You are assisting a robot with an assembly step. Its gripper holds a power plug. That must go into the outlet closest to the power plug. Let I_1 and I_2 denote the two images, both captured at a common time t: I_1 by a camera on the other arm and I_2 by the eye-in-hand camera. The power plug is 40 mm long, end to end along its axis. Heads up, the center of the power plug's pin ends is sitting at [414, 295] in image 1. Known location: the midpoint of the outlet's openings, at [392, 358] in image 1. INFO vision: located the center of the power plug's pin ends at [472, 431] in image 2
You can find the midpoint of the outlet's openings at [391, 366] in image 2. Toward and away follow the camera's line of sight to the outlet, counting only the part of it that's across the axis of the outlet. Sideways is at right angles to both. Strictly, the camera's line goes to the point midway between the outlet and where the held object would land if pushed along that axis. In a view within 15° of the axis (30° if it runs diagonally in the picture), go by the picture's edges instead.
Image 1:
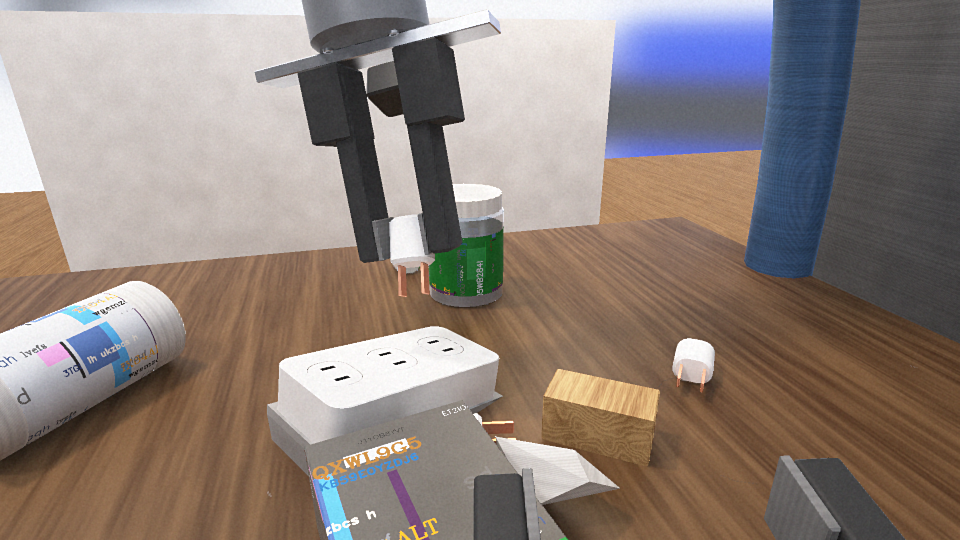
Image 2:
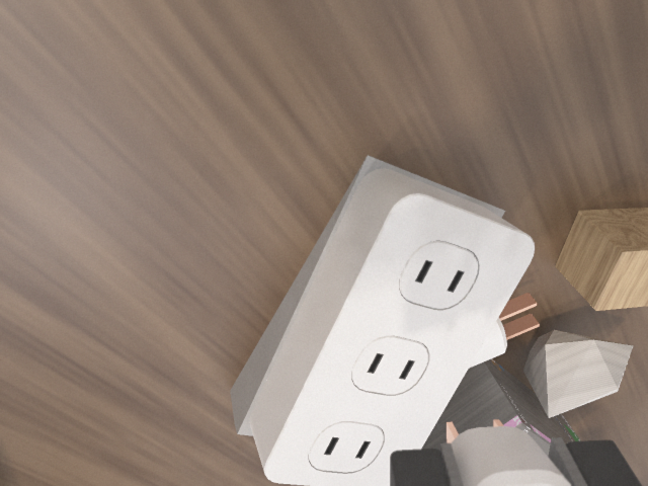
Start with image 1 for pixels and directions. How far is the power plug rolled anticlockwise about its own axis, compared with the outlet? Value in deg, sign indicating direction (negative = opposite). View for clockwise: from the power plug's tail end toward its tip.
25
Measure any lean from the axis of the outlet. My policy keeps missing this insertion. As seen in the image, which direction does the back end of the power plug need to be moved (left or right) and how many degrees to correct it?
Right, 8 degrees
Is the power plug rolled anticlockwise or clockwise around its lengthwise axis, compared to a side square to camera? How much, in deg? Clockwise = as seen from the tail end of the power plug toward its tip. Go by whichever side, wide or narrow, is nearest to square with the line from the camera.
clockwise, 25 deg
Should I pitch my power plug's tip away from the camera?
Yes.
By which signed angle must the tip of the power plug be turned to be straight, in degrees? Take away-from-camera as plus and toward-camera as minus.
+26°
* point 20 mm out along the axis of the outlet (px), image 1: [395, 322]
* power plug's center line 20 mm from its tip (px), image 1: [412, 256]
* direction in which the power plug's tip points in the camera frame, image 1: [0.06, 0.98, -0.18]
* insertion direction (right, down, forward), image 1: [-0.13, 0.96, 0.25]
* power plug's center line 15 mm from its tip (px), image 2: [488, 458]
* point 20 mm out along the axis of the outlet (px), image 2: [420, 407]
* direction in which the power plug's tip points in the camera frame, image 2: [0.00, -0.10, 0.99]
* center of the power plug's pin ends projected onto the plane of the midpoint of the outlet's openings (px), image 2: [412, 354]
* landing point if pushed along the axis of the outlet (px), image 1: [407, 359]
